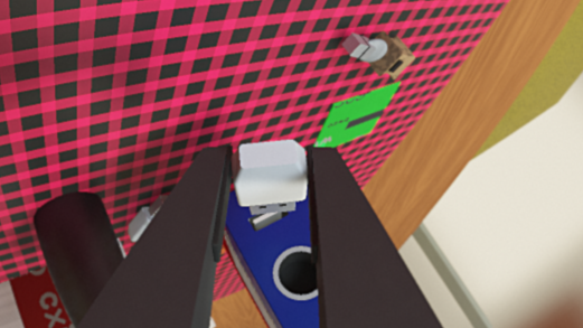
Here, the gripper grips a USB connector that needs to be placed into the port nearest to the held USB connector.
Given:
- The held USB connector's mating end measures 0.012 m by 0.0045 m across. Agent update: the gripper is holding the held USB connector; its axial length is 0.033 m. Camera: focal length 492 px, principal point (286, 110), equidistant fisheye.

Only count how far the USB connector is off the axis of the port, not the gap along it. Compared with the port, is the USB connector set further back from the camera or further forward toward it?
Further forward
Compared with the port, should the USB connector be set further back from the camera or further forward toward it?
Further back
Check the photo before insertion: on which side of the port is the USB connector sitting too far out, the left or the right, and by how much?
The right, 1 mm
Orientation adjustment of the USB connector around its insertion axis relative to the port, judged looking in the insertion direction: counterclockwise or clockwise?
counterclockwise
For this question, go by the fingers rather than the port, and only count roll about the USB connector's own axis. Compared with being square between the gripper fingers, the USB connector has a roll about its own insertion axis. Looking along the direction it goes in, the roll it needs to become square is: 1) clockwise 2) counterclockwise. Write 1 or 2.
1
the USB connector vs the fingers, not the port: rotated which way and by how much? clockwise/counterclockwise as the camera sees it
counterclockwise, 6°
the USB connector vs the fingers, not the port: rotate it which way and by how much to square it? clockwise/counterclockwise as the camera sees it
clockwise, 6°
